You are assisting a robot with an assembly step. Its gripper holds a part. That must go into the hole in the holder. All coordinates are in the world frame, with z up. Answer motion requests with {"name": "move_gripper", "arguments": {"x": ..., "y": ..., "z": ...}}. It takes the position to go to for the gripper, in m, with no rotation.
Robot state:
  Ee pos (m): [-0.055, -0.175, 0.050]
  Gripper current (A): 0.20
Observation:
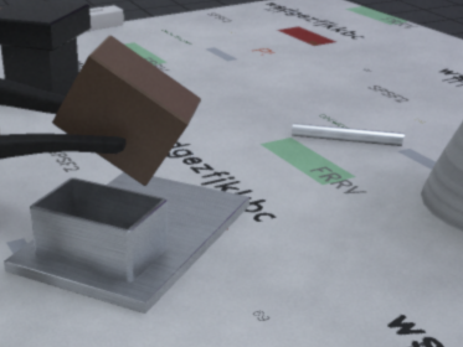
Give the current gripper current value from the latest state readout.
0.20 A
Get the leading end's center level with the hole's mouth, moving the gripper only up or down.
{"name": "move_gripper", "arguments": {"x": -0.055, "y": -0.175, "z": 0.031}}
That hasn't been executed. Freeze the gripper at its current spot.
{"name": "move_gripper", "arguments": {"x": -0.055, "y": -0.175, "z": 0.050}}
